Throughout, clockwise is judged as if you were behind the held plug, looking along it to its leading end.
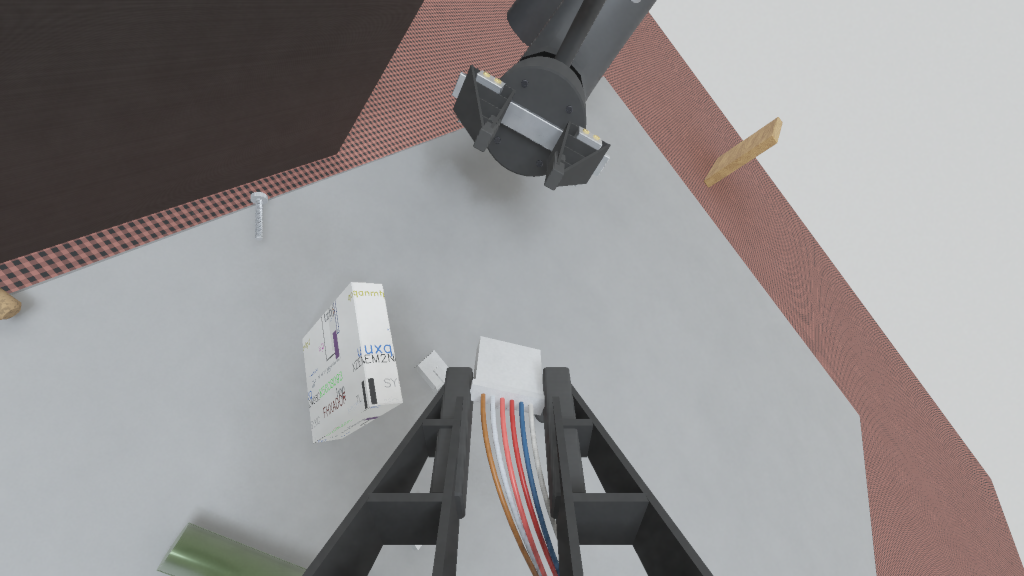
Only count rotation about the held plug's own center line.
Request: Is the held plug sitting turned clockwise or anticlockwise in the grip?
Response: Clockwise
